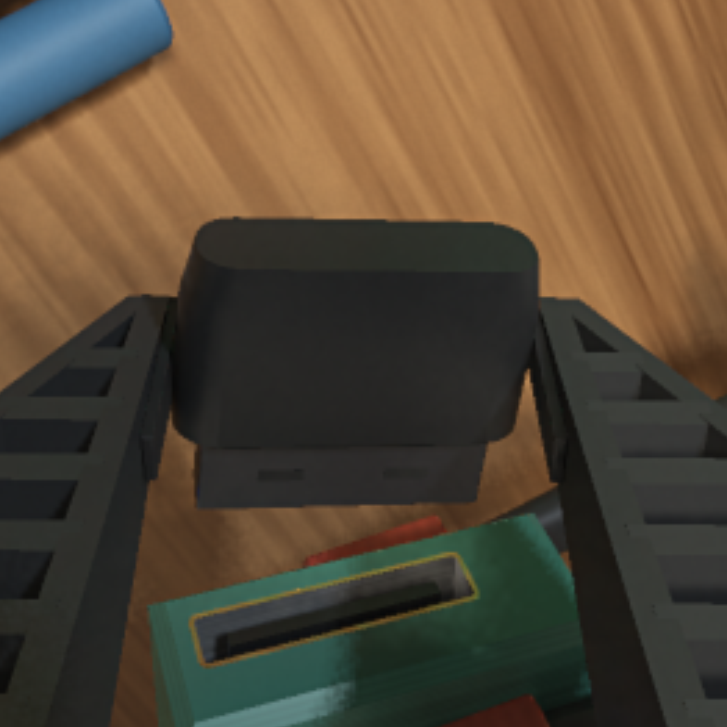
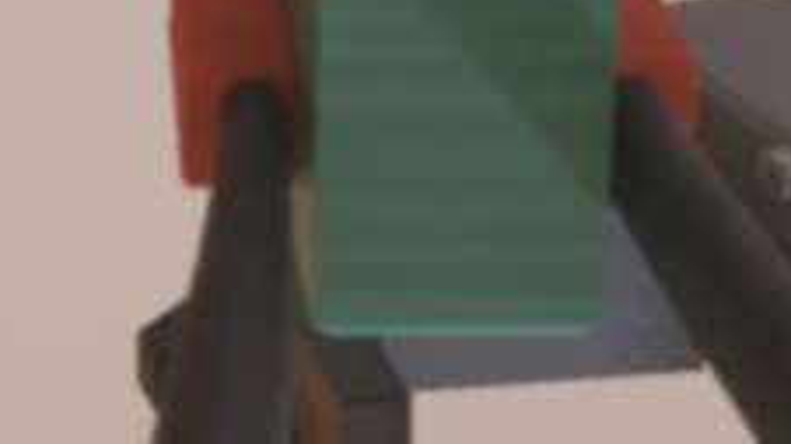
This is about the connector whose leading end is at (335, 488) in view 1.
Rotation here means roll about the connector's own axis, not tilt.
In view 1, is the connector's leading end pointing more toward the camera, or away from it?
away

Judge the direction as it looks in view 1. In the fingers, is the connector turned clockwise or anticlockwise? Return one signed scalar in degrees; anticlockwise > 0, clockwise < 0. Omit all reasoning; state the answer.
9
